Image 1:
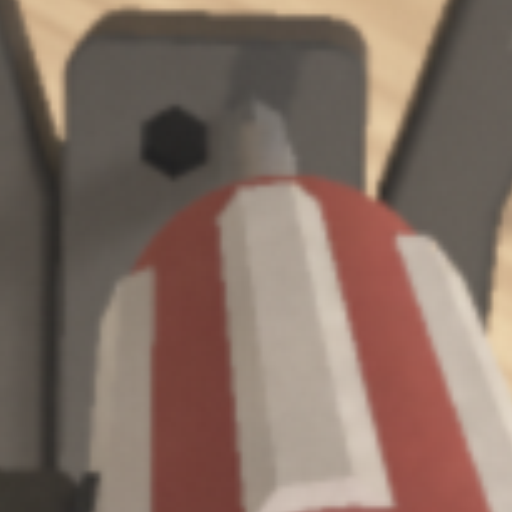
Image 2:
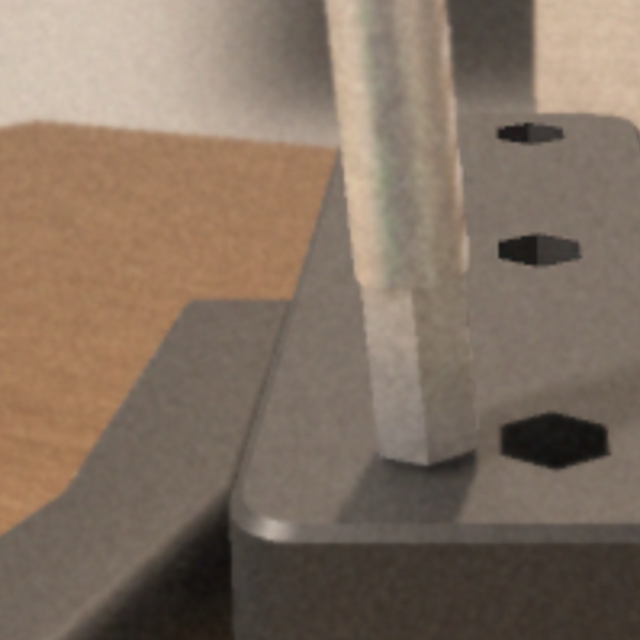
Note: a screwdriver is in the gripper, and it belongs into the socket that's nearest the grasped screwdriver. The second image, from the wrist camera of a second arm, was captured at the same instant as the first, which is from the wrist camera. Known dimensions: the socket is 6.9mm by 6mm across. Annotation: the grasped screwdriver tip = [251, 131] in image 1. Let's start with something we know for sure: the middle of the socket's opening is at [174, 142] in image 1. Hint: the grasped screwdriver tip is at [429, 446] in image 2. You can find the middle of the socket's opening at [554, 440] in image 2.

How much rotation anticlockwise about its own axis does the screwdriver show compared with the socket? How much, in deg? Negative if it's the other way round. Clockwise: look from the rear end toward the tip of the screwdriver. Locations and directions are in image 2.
+2
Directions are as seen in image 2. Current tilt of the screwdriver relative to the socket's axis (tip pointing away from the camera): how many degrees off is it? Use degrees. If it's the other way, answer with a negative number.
-2
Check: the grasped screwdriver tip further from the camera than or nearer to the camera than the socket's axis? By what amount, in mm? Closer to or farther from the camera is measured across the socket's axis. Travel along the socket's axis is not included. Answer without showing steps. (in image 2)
Nearer, 1.4 mm
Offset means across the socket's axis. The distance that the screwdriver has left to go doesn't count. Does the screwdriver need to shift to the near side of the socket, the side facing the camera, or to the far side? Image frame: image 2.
far
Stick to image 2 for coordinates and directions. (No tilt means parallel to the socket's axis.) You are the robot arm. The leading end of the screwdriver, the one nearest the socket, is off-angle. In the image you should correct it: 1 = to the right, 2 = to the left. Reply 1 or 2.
2
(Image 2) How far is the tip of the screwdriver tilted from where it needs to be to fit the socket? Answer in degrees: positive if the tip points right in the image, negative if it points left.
+5°
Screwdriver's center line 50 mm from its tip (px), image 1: [276, 289]
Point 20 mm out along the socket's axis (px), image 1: [155, 190]
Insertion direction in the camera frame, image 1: [0.05, -0.14, 0.99]
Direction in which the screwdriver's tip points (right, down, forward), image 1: [-0.03, -0.17, 0.99]
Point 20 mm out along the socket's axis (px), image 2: [556, 84]
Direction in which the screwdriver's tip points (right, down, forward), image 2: [0.09, 0.98, 0.18]
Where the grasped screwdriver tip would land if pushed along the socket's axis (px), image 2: [429, 451]
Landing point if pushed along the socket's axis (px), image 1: [251, 130]
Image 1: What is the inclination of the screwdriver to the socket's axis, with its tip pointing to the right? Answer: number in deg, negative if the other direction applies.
-5
